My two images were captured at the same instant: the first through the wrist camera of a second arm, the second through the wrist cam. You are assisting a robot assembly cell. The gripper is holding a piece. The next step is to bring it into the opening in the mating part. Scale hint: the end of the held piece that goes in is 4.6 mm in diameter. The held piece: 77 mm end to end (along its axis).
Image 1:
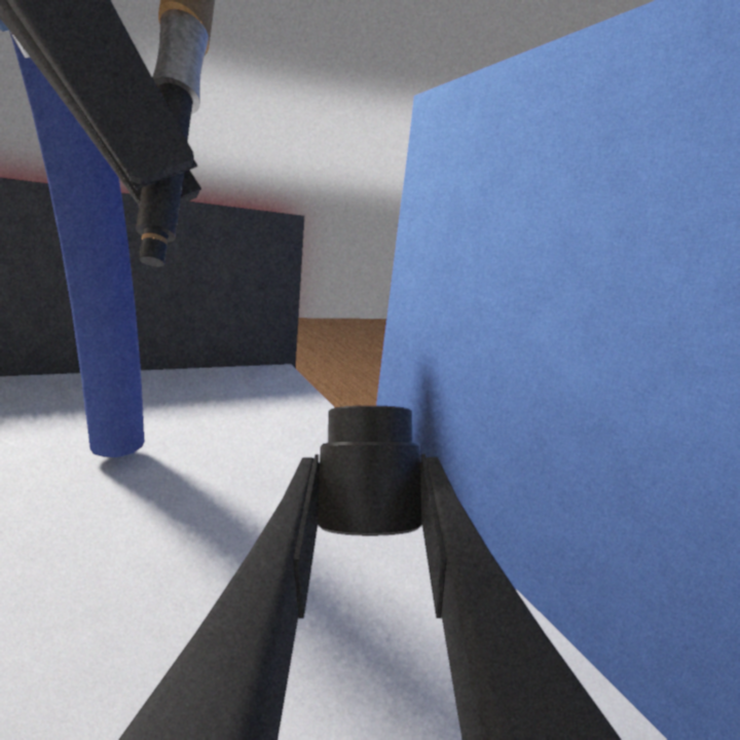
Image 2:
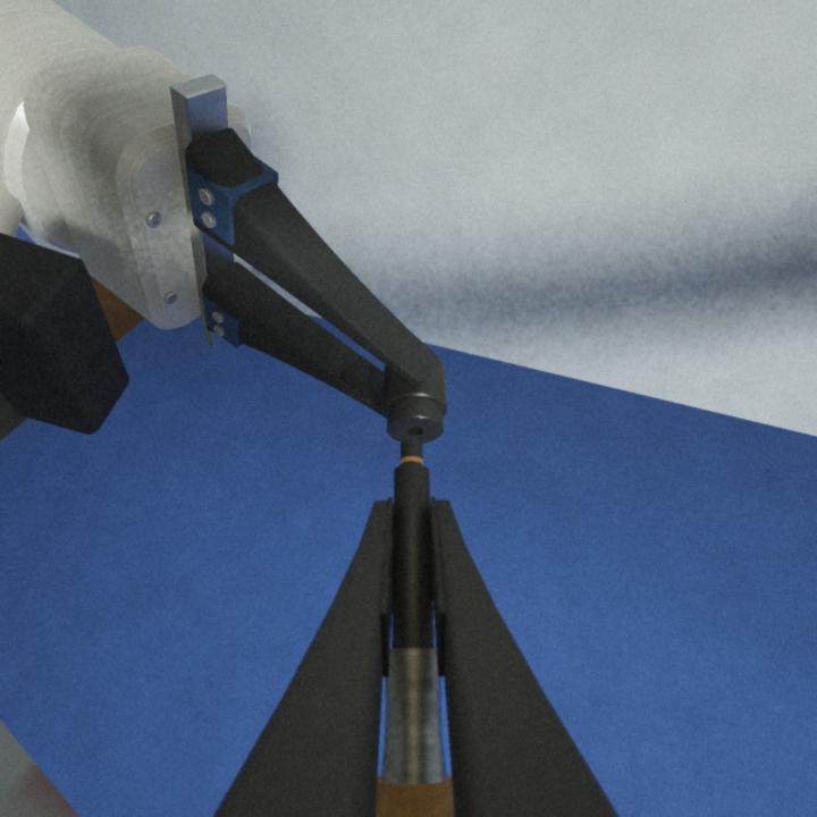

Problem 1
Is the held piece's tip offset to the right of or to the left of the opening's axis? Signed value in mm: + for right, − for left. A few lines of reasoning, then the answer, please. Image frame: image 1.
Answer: Tip at [151, 261], opening at [369, 409]
Gap along the axis ≈ 27.7 mm
Pushed straight in, it lands at [137, 402]
Its miss has a component of 231.7 px left
Scale that way ≈ 5.16 px/mm
Offset = 231.7 / 5.16 = 44.9 mm
Answer: -44.9
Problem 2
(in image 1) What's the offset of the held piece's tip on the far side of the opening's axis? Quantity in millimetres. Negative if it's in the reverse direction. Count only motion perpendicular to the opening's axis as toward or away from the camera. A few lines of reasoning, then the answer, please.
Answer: Image 1: tip at [151, 261], opening at [369, 409]
Image 2: tip at [411, 443], opening at [415, 431]
Let g be the gap along the axis, d the offset away from image 1's camera, and s the offset to the right in image 1
s ≈ -44.9 mm
In image 1 it looks 29.0 mm out along the axis: 0.99 g - 0.1 d - 0.03 s = 29.0
In image 2 it looks -0.8 mm across the axis (right is positive): 1.0 d - 0.04 s = -0.8
Solving: g = 27.7 mm, d = -2.6 mm
Answer: -2.6
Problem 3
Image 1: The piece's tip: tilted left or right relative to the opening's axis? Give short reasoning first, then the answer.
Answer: Tip at [151, 261]
50 mm back along its center line: [181, 50]
If it were straight, that would be at [174, 49]
The difference has a component of 7.7 px right
At about 5.01 px/mm, that's 7.7 / 5.01 = 1.5 mm
Its tail end leans asin(1.5 / 50) = 2° that way, so its tip points left
Answer: left
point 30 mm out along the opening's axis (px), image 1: [369, 278]
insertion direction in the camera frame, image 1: [0.00, 0.98, -0.19]
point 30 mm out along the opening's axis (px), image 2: [416, 523]
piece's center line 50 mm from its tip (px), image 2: [413, 737]
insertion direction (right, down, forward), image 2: [-0.01, -0.85, 0.53]
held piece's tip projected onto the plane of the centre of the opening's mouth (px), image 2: [410, 339]
